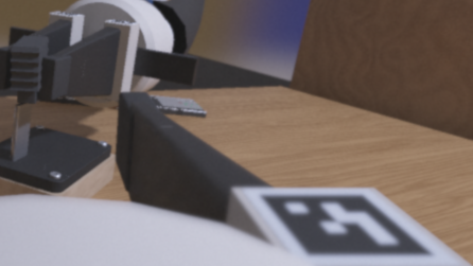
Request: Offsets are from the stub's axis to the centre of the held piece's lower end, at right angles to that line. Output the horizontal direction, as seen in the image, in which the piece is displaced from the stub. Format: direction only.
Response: right
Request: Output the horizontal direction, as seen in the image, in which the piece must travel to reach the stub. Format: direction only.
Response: left
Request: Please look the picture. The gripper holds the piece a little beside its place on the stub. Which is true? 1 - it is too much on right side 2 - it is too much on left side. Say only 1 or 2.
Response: 1
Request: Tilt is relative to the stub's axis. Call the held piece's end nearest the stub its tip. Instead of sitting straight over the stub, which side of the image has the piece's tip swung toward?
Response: Right
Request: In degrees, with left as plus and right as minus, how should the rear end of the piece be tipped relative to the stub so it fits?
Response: -4.0°
